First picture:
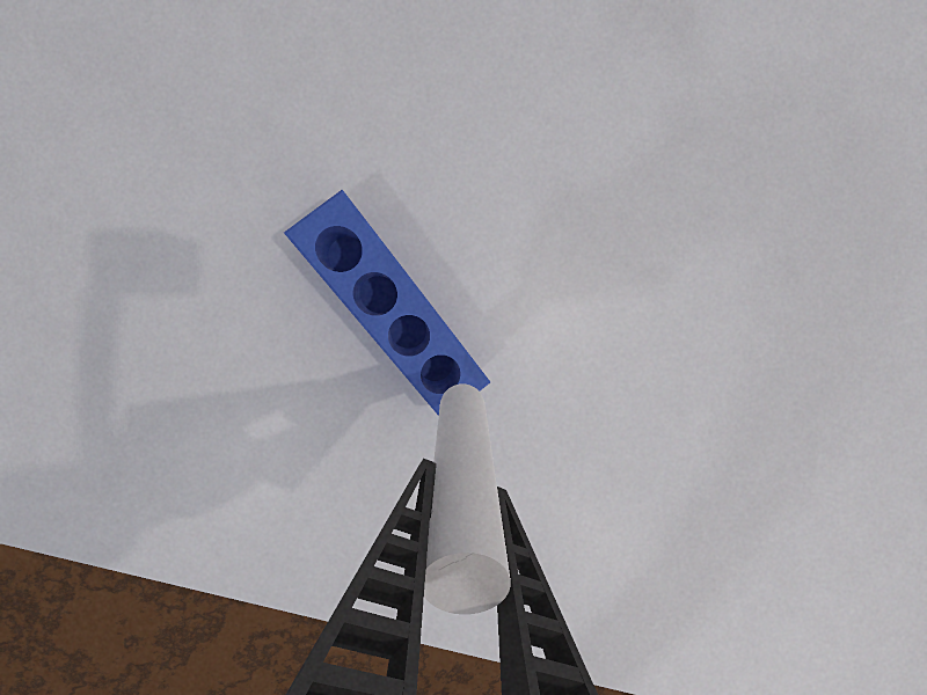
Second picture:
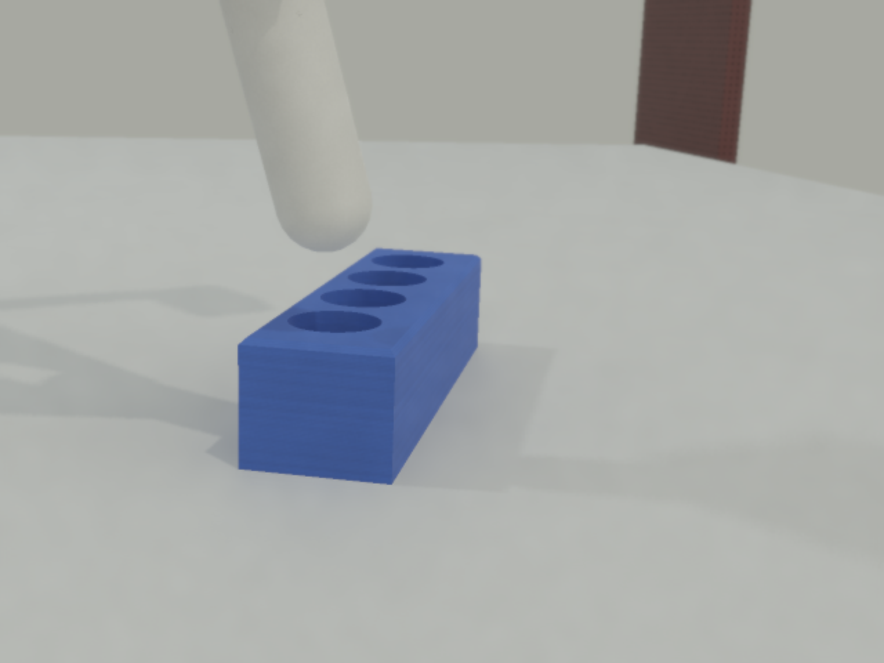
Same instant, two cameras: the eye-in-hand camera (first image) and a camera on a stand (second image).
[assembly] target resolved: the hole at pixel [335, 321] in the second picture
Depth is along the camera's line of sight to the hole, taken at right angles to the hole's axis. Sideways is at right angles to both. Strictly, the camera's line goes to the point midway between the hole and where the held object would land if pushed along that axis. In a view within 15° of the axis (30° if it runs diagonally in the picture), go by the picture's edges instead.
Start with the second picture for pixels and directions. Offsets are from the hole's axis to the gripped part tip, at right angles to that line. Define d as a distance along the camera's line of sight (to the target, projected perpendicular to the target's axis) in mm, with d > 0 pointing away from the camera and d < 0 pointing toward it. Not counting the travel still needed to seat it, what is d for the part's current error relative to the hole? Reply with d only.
-13

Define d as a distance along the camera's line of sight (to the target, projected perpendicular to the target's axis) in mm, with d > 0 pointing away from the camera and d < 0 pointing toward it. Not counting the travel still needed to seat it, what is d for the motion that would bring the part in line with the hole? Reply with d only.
13

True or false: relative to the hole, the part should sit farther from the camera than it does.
True

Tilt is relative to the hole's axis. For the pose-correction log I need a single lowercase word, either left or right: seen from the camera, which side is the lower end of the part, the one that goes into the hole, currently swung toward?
right
